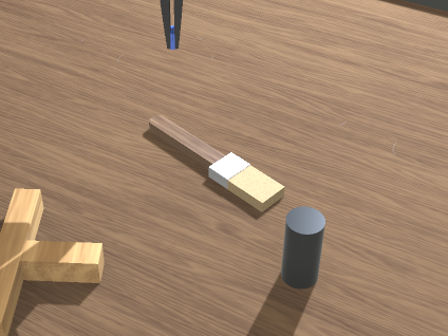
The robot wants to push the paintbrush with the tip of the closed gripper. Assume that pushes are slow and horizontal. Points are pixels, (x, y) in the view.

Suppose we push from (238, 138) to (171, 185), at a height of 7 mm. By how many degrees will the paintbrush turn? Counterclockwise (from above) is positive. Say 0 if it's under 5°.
48
